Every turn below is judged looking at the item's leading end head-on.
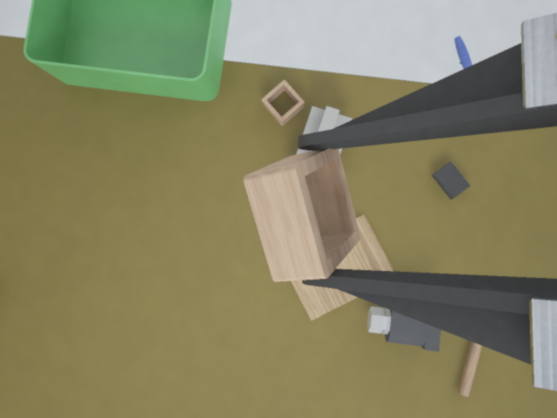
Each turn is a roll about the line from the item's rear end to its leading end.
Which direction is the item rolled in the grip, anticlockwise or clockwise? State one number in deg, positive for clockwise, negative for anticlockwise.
16
